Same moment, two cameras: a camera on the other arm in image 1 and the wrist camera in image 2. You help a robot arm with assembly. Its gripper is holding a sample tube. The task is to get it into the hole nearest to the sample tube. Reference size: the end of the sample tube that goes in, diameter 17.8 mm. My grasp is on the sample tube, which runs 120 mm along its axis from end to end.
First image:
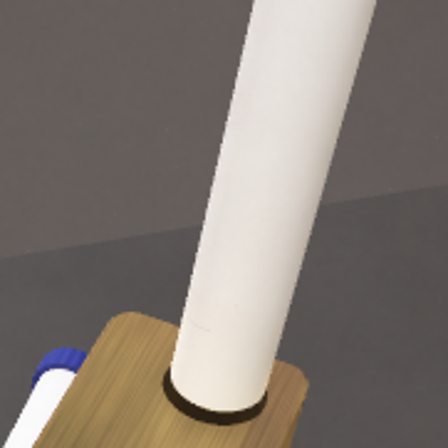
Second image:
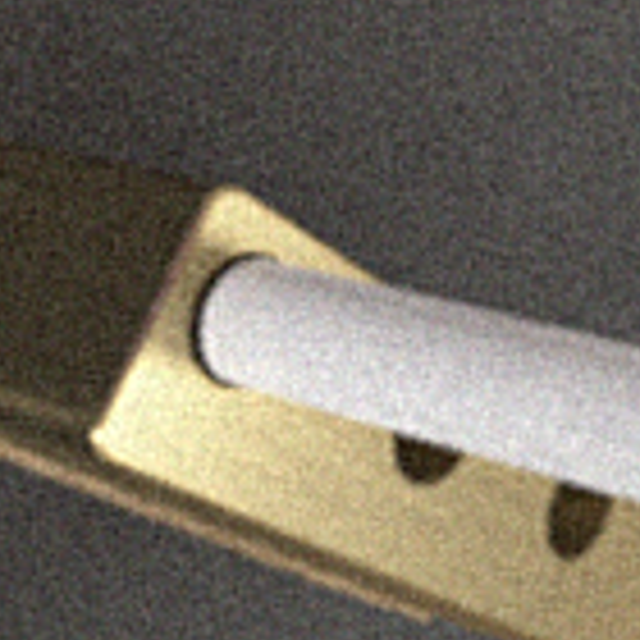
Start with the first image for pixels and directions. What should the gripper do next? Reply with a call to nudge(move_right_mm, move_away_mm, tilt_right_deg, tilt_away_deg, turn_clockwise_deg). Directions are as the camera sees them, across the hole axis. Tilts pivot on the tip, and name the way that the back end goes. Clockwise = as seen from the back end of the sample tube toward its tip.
nudge(-0.1, -0.6, 0, 0, 0)
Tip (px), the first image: (217, 382)
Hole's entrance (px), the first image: (214, 389)
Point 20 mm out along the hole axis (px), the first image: (237, 302)
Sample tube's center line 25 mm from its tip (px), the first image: (245, 272)
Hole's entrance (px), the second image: (245, 320)
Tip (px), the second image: (249, 319)
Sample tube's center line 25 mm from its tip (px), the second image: (384, 355)
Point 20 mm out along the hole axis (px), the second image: (352, 348)
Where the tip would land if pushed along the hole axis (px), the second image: (243, 318)
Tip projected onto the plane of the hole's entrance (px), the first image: (216, 387)
